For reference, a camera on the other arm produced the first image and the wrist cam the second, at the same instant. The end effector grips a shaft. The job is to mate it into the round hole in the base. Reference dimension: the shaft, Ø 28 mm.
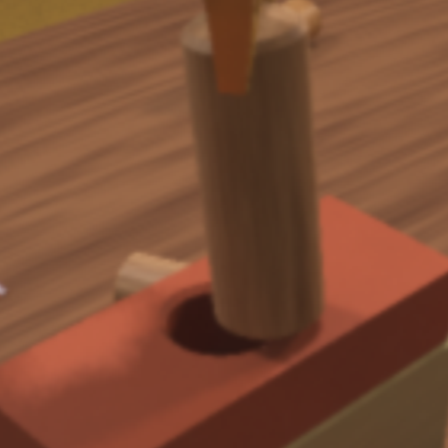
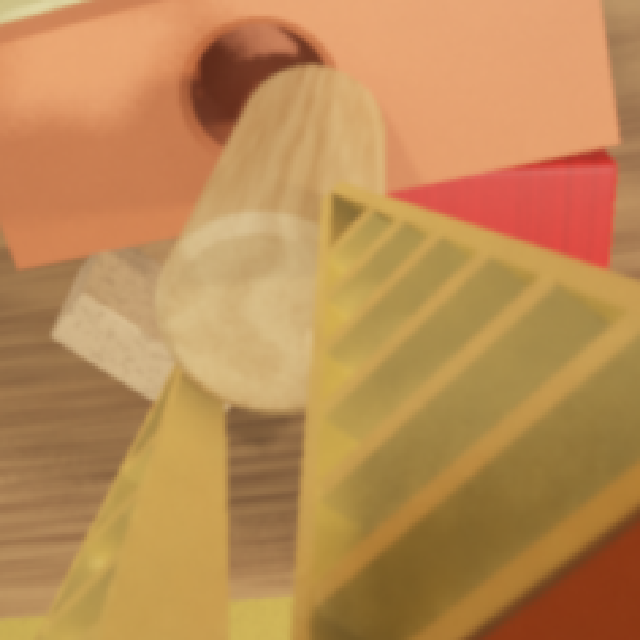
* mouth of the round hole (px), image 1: (221,317)
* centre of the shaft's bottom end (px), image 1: (270,311)
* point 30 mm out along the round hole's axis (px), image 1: (220,216)
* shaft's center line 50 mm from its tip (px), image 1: (254,136)
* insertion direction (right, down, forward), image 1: [-0.05, 0.74, 0.67]
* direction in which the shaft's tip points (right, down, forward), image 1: [0.05, 0.74, 0.67]
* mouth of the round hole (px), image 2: (259,96)
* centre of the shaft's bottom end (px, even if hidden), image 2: (312,132)
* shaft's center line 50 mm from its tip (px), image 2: (287,231)
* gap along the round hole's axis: 2.3 mm
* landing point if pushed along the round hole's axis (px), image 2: (312,128)
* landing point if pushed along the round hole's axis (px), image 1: (270,318)
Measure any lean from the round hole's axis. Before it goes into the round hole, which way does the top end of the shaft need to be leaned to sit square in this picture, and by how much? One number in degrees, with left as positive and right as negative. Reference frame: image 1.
-6°
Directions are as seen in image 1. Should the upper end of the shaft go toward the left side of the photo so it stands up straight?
No
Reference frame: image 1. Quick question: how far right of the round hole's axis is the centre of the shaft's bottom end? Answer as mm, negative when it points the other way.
12.5
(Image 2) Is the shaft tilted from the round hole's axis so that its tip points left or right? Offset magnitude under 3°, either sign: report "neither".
right
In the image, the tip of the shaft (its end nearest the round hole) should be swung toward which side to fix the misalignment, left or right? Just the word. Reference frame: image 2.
left
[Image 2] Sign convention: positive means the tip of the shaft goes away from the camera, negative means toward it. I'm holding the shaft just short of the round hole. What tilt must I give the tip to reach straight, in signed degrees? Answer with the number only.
-3
